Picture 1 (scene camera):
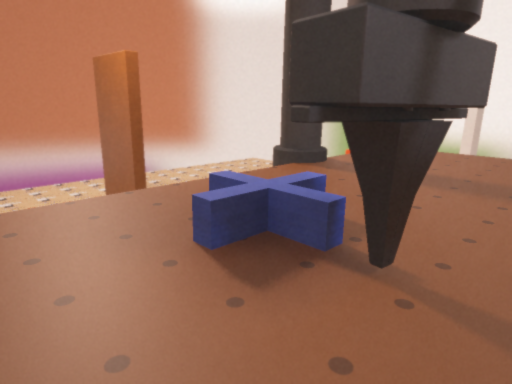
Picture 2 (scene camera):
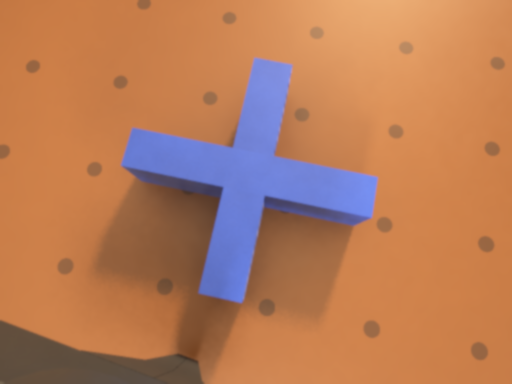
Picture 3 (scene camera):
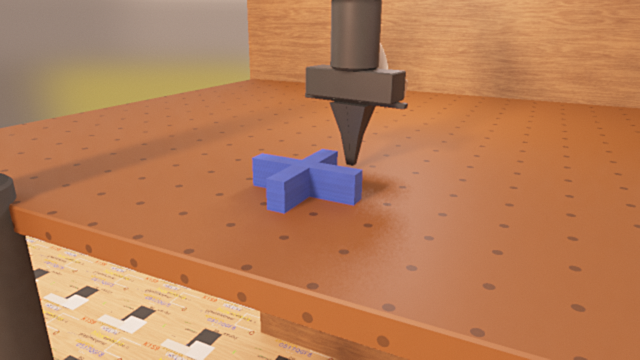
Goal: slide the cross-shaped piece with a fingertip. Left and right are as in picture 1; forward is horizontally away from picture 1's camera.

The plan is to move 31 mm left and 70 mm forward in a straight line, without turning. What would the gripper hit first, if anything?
The cross-shaped piece
